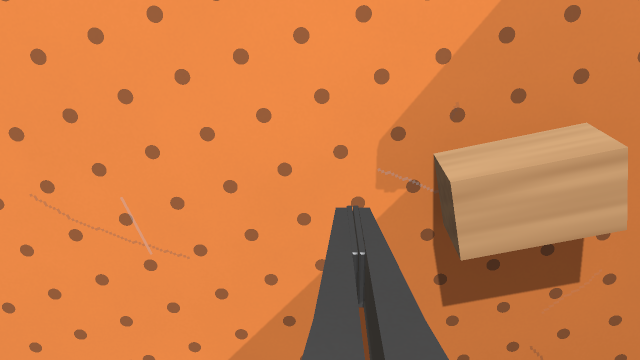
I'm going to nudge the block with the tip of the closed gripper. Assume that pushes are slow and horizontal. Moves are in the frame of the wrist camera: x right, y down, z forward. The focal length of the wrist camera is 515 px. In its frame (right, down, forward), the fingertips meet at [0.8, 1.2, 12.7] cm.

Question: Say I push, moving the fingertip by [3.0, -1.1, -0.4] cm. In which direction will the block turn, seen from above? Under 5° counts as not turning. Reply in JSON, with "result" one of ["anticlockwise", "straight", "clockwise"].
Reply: {"result": "clockwise"}

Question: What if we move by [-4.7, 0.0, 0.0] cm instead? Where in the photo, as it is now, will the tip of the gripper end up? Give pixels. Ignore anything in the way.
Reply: [161, 229]
